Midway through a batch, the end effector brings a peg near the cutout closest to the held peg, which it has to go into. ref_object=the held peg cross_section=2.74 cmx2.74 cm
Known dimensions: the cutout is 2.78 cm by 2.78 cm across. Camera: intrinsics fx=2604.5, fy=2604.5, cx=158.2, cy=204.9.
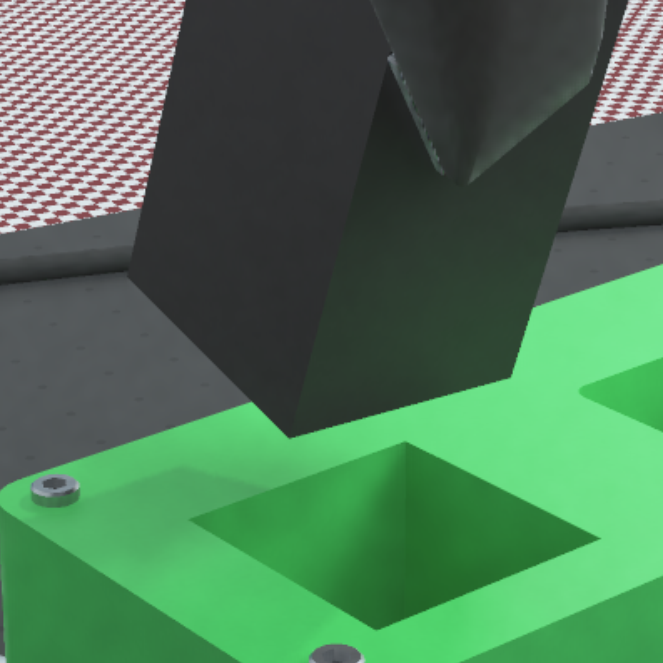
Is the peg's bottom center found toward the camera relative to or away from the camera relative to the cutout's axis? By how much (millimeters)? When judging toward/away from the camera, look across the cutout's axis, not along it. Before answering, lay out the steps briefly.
Bottom at (318, 327), cutout at (392, 529)
Gap along the axis ≈ 15.5 mm
Pushed straight in, it lands at (318, 470)
Its miss has a component of 57.9 px away from the camera
Scale that way ≈ 4.6 px/mm
Offset = 57.9 / 4.6 = 12.6 mm
So: away, 12.6 mm
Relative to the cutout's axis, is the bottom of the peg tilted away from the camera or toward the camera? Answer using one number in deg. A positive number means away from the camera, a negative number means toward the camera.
11
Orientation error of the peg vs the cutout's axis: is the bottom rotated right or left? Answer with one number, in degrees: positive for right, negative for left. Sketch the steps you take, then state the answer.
Bottom at (318, 327)
30 mm back along its center line: (387, 62)
If it were straight, that would be at (316, 32)
The difference has a component of 71.1 px right
At about 10.79 px/mm, that's 71.1 / 10.79 = 6.6 mm
Its tail end leans asin(6.6 / 30) = 13° that way, so its bottom points left
So: -13
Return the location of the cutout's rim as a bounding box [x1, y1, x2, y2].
[187, 441, 601, 630]
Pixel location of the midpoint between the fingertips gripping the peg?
(405, 42)
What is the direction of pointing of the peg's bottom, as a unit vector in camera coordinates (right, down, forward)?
[-0.18, 0.84, 0.52]
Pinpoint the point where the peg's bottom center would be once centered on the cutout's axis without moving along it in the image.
(392, 379)
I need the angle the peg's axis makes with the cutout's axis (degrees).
17°
